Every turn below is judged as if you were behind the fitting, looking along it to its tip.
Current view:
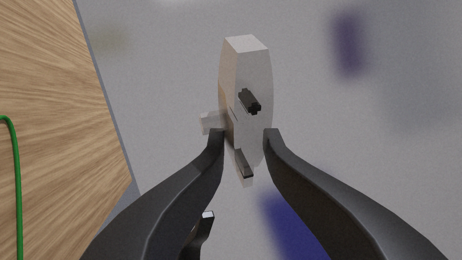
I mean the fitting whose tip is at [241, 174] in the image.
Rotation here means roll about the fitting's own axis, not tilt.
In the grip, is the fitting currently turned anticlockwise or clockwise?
Anticlockwise

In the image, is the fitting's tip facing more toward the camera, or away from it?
Away
